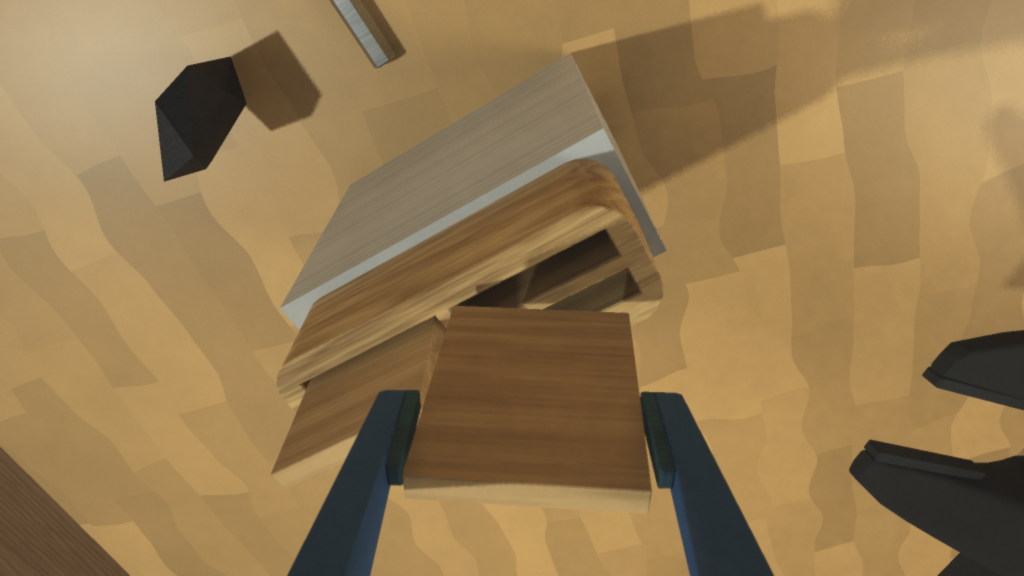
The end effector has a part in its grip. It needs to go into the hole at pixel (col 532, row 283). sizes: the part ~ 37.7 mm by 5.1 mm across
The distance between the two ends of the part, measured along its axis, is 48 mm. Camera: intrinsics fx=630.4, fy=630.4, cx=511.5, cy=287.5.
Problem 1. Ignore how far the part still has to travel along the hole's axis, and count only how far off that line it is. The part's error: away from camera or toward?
Away from the camera.

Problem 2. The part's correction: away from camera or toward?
Toward the camera.

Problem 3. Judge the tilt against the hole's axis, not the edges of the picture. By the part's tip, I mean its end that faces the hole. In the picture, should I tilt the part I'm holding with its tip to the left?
Yes

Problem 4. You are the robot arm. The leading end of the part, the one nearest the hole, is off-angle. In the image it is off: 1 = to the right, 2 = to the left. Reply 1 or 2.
1

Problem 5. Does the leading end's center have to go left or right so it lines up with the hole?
left

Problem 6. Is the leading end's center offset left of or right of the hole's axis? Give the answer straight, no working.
right

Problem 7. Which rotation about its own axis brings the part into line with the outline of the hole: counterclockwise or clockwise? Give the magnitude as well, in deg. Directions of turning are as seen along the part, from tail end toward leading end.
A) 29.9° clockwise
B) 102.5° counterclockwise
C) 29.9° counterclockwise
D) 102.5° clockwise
C

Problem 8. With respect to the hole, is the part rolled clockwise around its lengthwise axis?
yes

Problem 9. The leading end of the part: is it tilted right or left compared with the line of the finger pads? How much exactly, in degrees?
right, 3.6°
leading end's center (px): [540, 318]
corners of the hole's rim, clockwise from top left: [449, 309], [605, 229], [619, 255], [466, 331]
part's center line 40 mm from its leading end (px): [528, 456]
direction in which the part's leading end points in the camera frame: [0.09, -0.52, 0.85]
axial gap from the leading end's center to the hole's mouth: 8.1 mm
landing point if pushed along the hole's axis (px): [538, 298]
